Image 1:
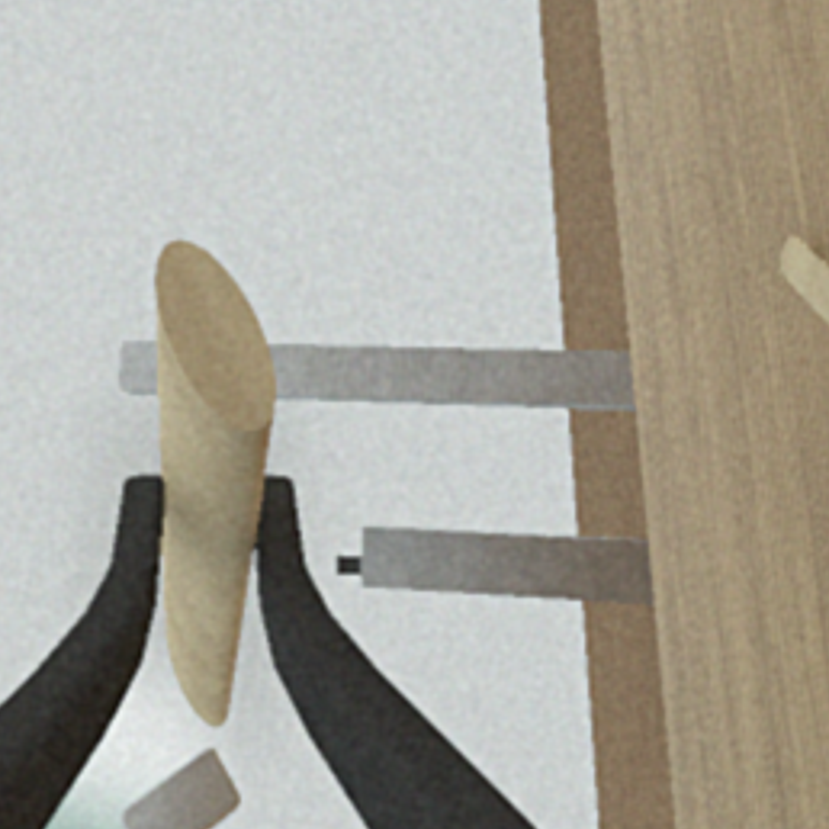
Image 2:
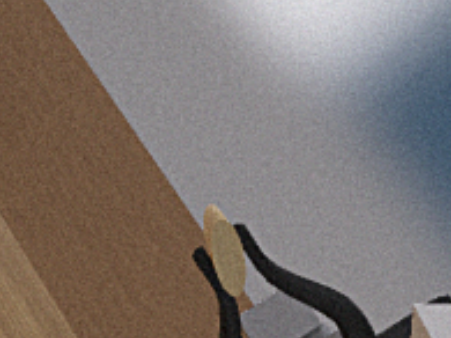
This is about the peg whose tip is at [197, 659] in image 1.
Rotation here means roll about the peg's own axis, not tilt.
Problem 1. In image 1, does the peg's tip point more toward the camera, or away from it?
away
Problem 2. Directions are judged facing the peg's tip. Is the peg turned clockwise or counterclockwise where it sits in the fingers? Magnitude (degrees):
clockwise, 21°
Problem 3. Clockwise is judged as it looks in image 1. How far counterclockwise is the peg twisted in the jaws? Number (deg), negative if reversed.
21
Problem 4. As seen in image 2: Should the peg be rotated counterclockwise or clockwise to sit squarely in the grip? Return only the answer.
counterclockwise
